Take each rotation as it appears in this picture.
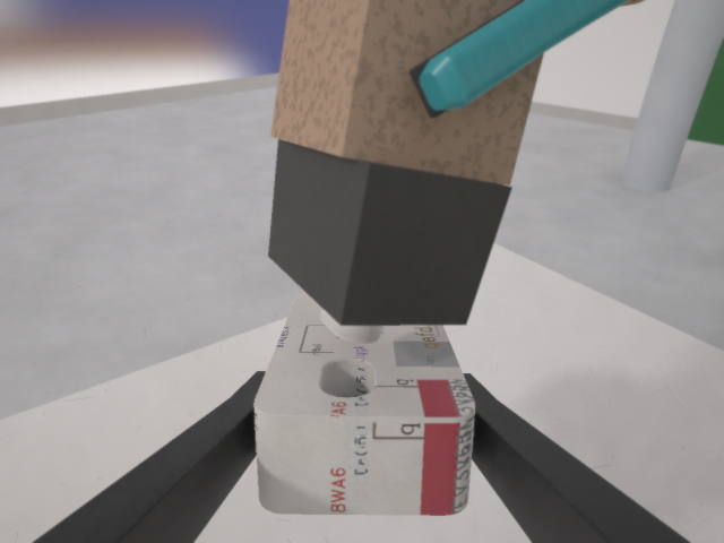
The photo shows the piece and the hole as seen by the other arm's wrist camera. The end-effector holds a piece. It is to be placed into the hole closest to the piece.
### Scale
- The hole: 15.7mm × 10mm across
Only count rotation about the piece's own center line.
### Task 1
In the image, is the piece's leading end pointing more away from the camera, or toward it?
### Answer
away

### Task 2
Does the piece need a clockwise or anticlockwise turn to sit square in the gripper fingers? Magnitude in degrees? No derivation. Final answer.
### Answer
2 degrees clockwise
